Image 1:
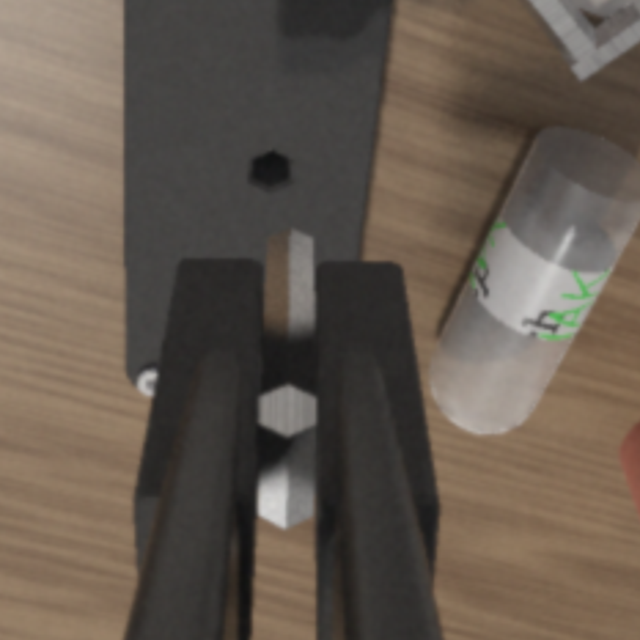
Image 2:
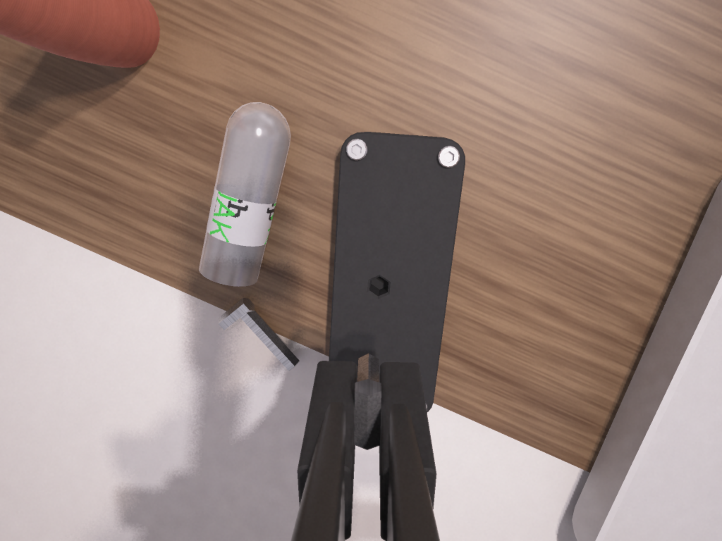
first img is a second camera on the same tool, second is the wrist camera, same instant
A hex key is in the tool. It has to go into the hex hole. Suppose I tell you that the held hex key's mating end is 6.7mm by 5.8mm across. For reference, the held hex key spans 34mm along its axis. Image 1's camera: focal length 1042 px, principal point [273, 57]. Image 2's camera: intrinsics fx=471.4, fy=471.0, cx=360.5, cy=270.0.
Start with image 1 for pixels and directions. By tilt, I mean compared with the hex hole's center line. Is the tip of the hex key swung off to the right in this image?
Yes.
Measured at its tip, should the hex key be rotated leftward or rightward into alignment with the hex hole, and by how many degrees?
Leftward, 5°
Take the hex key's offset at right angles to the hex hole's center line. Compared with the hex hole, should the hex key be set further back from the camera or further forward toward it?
Further back
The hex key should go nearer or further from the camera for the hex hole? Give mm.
Further, 11.7 mm.
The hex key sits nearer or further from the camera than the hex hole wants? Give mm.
Nearer, 11.7 mm.
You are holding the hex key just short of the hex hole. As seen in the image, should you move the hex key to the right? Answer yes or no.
No
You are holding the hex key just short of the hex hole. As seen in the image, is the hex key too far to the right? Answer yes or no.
Yes
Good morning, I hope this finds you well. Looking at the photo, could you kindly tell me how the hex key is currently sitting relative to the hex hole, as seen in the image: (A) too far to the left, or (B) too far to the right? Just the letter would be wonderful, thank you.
B
